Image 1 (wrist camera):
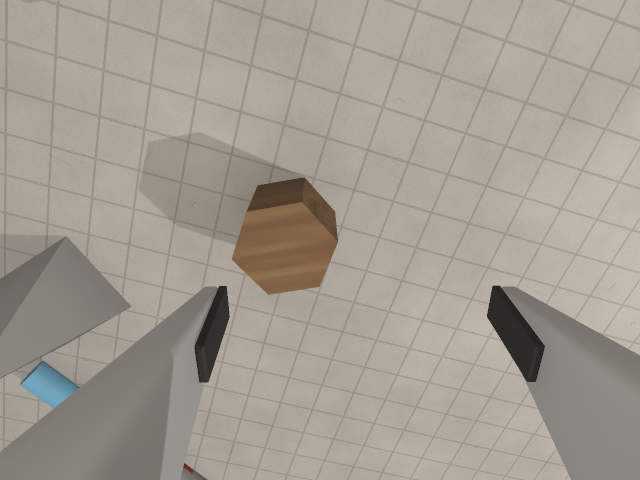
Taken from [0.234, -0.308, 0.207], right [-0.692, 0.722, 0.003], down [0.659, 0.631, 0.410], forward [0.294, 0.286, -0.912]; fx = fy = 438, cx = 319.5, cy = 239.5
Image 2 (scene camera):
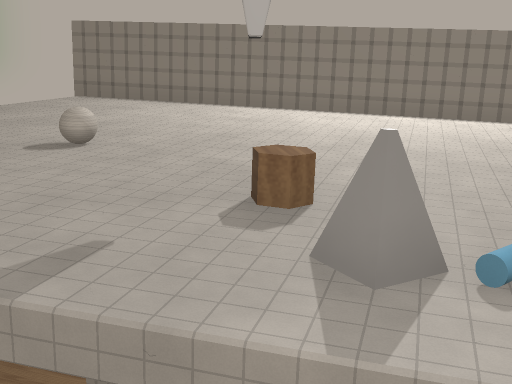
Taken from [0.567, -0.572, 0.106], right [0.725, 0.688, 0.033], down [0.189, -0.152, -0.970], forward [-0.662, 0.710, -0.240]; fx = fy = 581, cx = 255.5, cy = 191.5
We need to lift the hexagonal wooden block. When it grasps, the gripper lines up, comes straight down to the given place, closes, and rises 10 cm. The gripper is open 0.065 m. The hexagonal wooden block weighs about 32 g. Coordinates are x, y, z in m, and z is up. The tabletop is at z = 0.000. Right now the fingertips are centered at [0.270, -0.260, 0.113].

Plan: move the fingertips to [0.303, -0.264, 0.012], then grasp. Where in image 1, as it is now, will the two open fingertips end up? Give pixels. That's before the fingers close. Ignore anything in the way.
[218, 225] and [353, 225]

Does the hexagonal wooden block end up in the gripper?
Yes.
